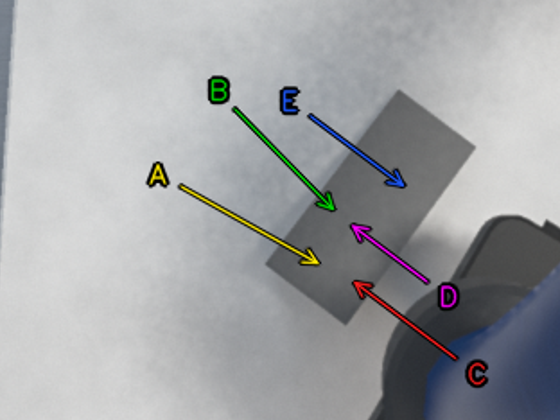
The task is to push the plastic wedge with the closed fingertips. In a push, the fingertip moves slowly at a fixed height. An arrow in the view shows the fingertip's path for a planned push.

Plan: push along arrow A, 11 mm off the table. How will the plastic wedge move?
It slides, and turns counterclockwise by about 20° (seen from above).
